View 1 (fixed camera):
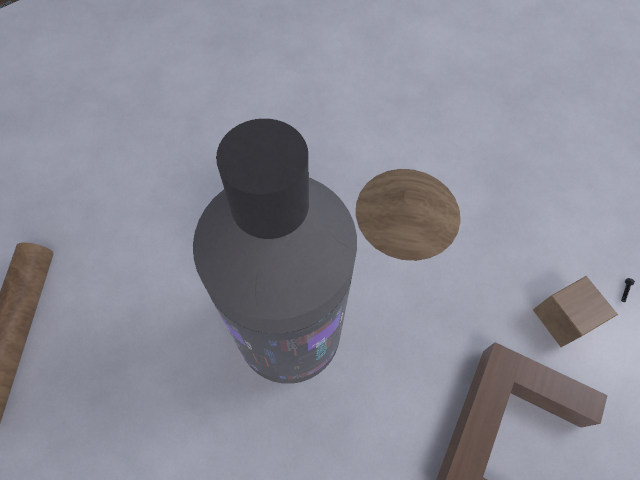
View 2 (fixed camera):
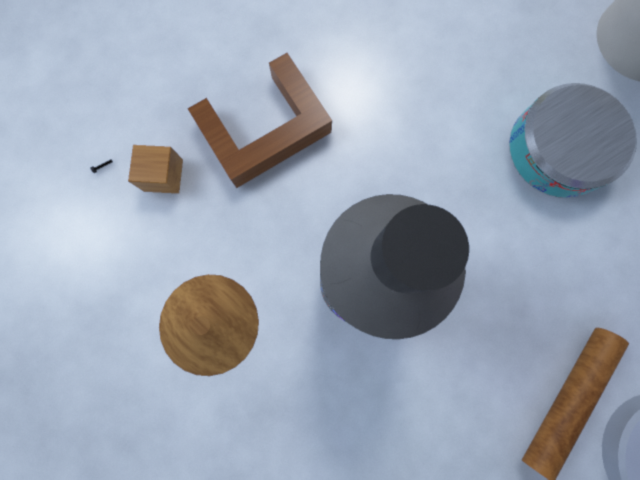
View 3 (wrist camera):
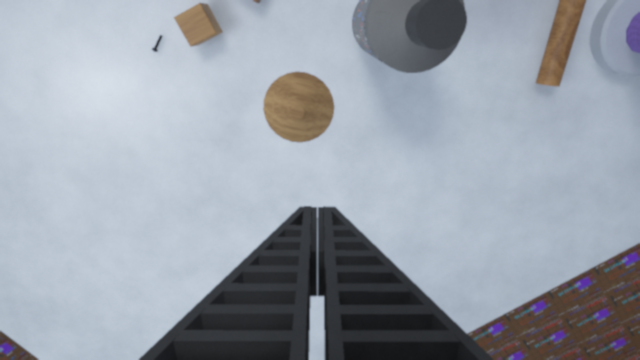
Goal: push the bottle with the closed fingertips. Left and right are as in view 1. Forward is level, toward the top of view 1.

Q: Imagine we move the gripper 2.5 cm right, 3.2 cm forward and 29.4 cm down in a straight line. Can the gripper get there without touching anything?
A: No
